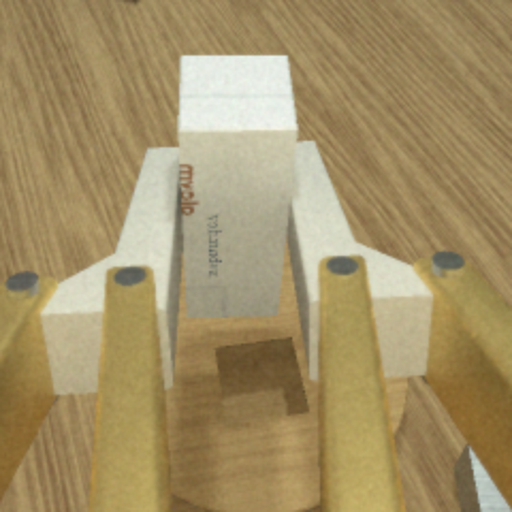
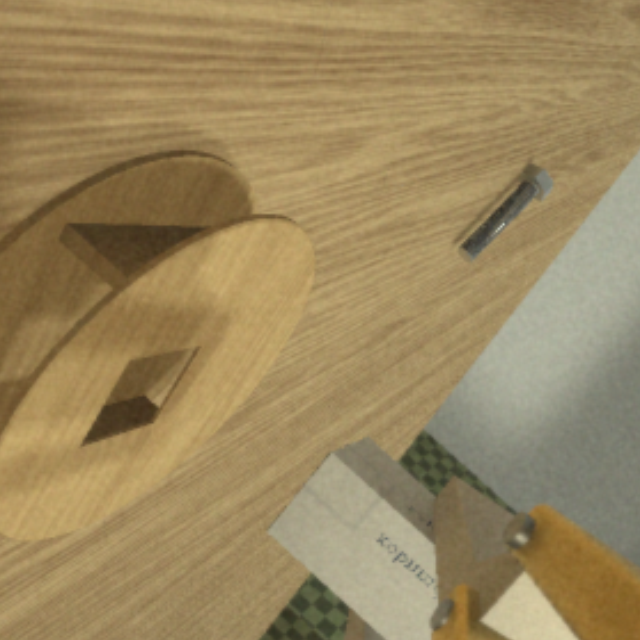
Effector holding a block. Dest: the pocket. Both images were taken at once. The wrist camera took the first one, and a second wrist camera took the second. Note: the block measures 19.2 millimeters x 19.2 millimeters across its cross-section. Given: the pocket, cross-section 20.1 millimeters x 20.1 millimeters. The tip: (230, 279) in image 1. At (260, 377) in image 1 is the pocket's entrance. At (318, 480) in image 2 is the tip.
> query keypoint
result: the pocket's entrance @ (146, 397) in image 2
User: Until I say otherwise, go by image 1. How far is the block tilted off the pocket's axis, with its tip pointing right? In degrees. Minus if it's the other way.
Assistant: 0
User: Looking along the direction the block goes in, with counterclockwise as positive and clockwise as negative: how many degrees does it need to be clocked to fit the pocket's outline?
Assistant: 7°
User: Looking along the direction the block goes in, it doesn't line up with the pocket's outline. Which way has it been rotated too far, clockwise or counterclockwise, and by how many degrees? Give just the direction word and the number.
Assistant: clockwise 7
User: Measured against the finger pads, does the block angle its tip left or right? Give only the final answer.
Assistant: Left
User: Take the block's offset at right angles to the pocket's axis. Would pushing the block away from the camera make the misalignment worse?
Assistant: Yes
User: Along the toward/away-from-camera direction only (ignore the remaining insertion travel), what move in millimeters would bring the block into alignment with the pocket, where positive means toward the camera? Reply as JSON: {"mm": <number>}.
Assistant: {"mm": 5.7}
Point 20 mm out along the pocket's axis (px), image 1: (264, 334)
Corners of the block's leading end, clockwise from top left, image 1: (189, 246), (269, 245), (275, 315), (189, 317)
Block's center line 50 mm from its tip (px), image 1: (235, 114)
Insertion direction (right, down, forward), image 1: [-0.03, 0.74, 0.68]
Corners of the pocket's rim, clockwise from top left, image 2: (132, 363), (205, 348), (156, 425), (82, 450)
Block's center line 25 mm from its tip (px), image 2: (419, 572)
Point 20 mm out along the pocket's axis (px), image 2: (228, 472)
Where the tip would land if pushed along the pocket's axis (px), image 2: (188, 363)
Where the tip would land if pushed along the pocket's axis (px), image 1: (228, 354)
